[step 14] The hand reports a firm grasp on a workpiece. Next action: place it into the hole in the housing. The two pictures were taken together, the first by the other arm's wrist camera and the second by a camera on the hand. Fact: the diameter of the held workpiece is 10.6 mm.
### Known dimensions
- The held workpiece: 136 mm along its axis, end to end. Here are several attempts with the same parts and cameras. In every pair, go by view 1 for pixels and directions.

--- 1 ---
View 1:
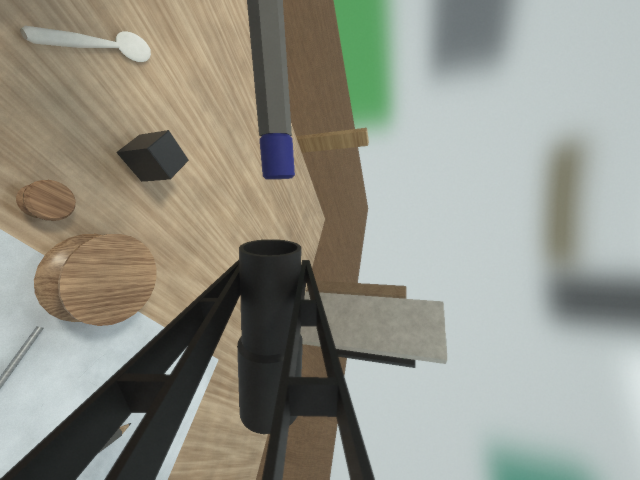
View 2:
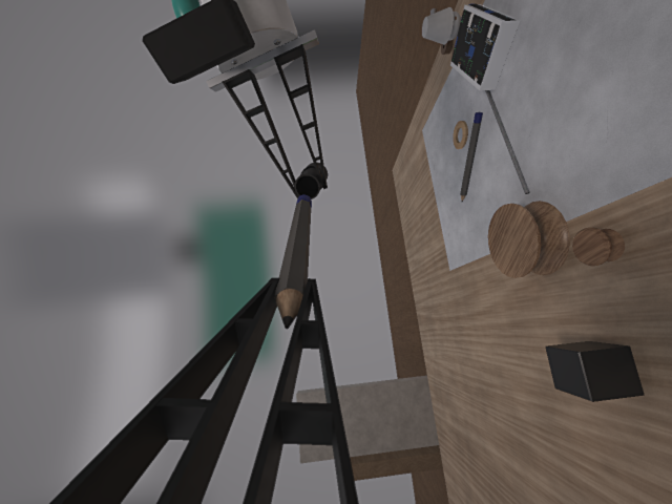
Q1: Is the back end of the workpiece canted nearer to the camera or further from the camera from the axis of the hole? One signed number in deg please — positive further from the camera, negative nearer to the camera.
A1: +4
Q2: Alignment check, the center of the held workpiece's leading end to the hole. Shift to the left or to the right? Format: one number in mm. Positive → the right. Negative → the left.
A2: -2.6

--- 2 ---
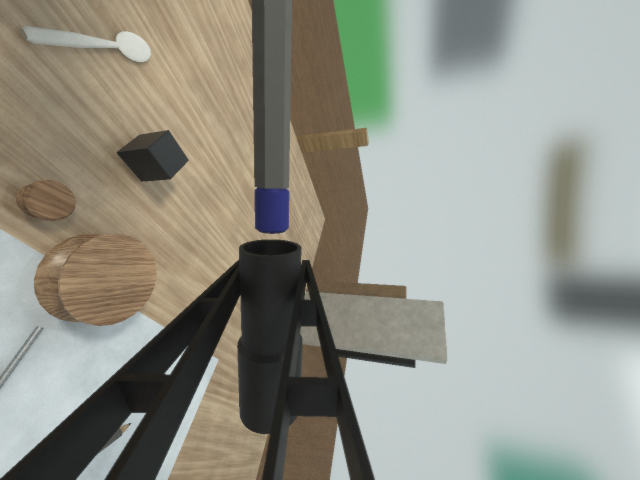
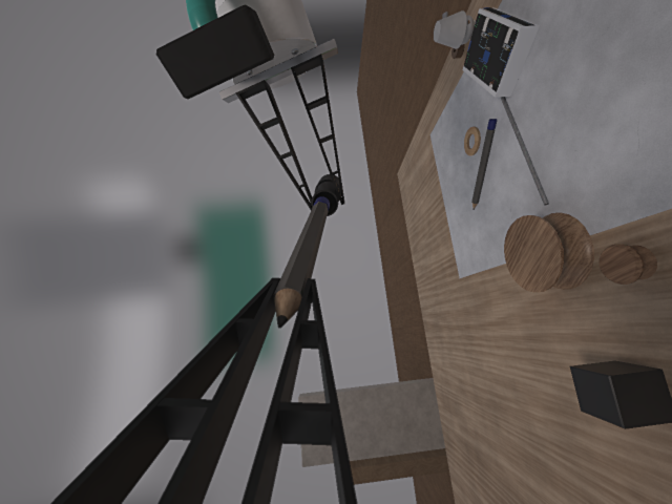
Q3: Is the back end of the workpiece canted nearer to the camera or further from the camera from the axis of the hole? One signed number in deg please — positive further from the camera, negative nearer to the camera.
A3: 0
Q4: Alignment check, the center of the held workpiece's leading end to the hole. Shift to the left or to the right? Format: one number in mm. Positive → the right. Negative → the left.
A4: -0.3

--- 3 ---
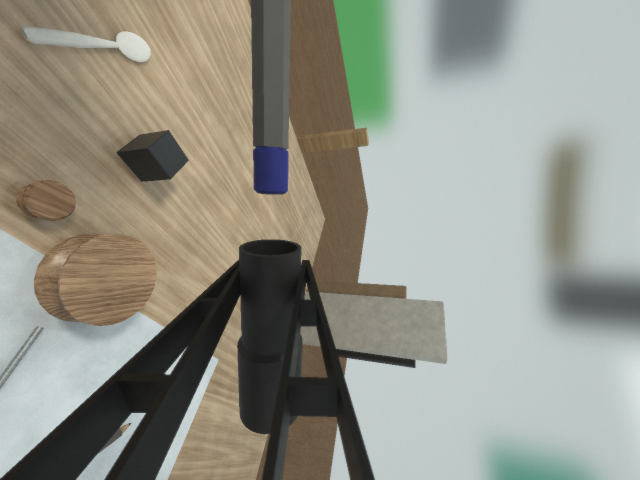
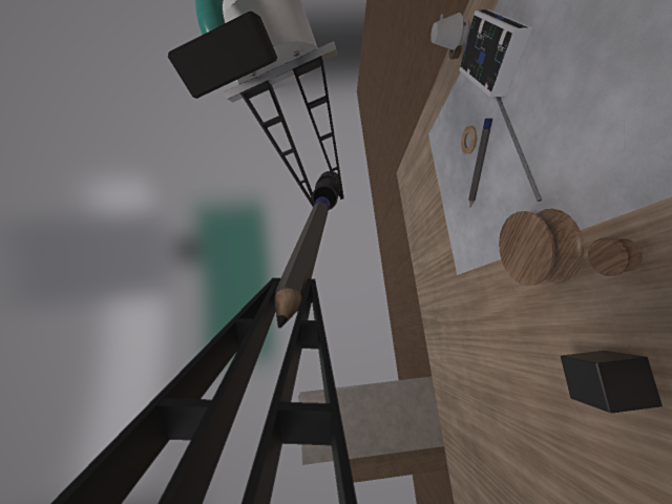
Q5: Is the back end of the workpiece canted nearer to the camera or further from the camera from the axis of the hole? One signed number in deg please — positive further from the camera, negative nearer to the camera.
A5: 0
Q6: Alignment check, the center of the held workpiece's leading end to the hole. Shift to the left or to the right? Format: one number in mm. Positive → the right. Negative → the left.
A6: 0.0
